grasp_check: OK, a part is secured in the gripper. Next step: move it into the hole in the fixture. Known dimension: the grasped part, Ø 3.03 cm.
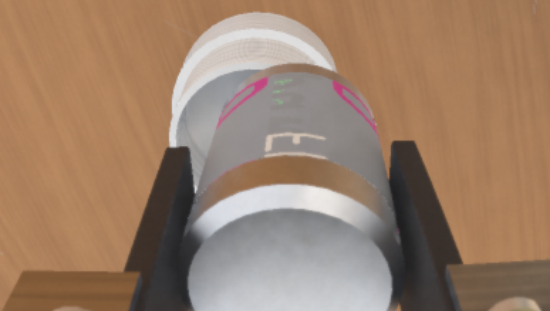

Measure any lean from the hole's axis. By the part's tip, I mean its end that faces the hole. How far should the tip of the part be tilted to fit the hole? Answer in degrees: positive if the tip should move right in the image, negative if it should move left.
-2°
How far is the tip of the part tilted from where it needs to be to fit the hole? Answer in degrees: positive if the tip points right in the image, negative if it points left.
+2°
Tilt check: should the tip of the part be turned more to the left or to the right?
left
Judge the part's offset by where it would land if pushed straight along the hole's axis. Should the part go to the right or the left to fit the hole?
It should go to the left.
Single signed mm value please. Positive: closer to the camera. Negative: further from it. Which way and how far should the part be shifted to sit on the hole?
-3.6
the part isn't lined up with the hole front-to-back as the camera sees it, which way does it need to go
back, away from the camera
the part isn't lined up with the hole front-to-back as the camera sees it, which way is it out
forward, toward the camera
